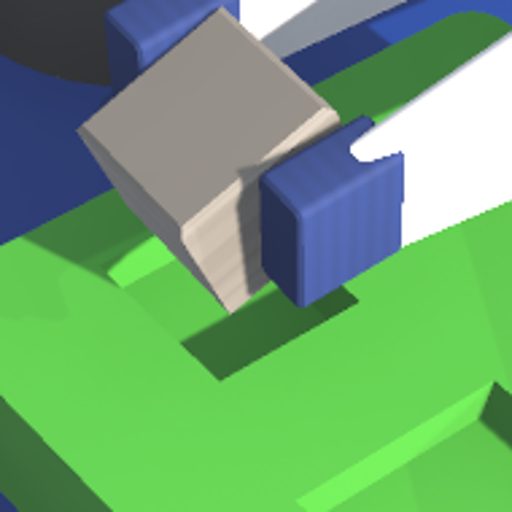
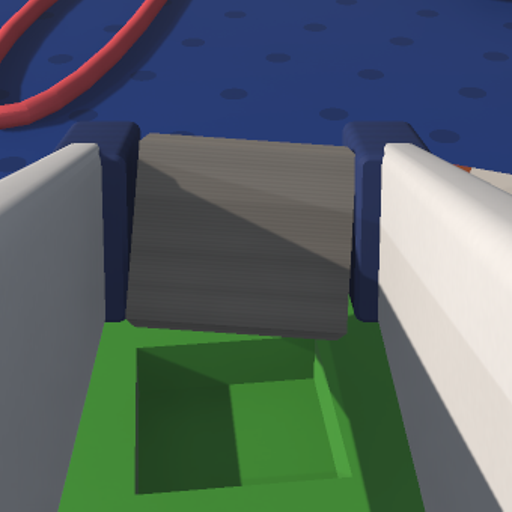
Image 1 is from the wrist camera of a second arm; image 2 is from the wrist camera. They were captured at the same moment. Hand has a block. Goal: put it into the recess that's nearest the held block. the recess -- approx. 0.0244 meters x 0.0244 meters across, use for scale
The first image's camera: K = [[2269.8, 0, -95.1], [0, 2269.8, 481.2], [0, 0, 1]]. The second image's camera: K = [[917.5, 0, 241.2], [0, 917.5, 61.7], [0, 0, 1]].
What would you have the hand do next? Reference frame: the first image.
Tilt the block's tail end 23° to the right and 18° further from the camera, pivoting on its leading end. Turn it 6° anticlockwise, as seen from its tail end. Shift the block 0.6 mm to the left and 0.7 mm nearer to the camera. Then guide it straight in.
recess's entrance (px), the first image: (228, 283)
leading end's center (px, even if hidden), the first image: (250, 203)
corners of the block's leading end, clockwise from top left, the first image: (139, 209), (266, 101), (367, 196), (234, 308)
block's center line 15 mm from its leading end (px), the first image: (214, 140)
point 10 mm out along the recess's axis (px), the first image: (240, 229)
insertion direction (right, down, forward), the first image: [-0.04, 0.62, 0.79]
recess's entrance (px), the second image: (234, 406)
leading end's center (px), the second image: (234, 317)
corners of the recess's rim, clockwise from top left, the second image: (136, 347), (315, 335), (352, 476), (134, 495)
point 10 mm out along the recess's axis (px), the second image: (233, 341)
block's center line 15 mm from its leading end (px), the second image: (243, 188)
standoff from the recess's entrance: 14.3 mm
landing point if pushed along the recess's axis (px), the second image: (235, 412)
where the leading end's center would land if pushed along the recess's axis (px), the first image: (234, 280)
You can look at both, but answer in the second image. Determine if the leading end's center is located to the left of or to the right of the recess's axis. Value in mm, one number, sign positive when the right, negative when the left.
0.1
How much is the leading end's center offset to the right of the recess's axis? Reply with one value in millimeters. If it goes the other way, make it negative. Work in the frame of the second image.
0.1
